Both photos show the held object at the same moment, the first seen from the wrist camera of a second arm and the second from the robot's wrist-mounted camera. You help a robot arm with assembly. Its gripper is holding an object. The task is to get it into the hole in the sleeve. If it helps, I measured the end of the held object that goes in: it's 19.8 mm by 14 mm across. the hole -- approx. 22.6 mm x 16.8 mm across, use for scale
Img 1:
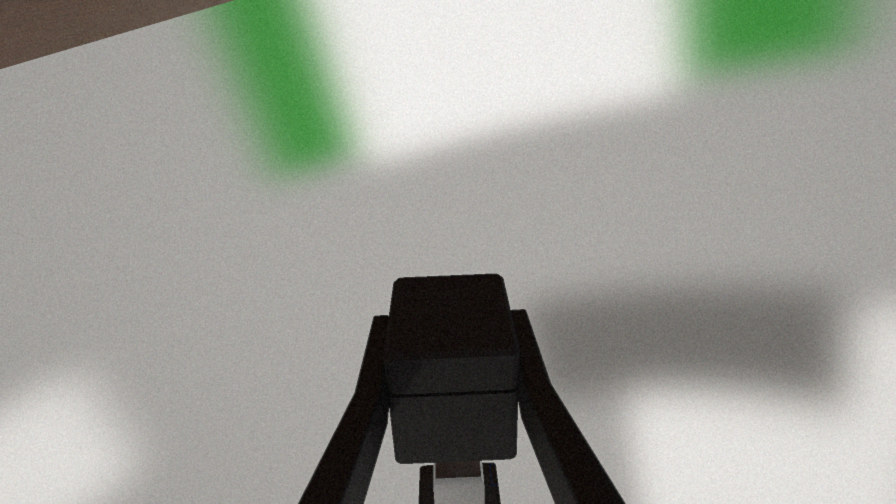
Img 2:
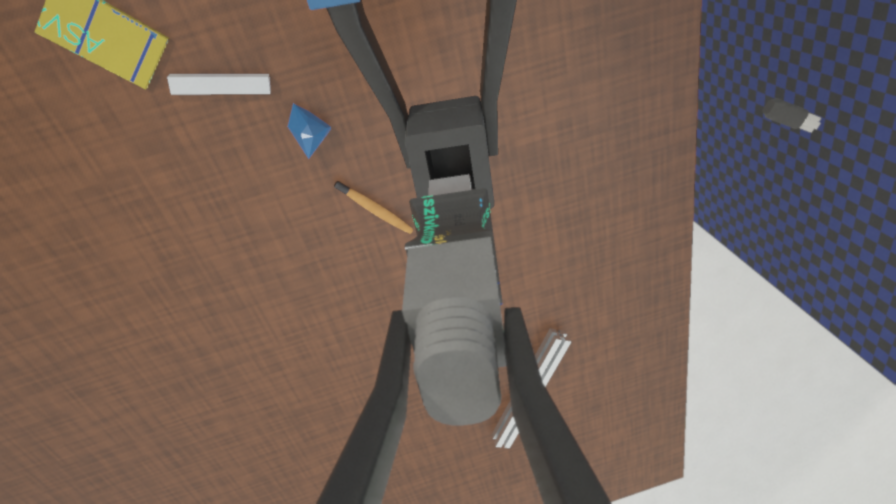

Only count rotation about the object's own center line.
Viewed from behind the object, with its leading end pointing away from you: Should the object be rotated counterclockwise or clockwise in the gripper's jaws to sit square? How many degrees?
Clockwise, 7°
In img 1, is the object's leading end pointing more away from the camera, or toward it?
Toward
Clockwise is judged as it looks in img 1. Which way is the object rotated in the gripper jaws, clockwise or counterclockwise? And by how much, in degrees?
Clockwise, 7°
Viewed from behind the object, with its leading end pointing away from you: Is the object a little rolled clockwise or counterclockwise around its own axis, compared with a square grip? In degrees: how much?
Counterclockwise, 7°
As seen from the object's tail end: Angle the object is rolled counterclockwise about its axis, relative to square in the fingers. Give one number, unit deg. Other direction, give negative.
7
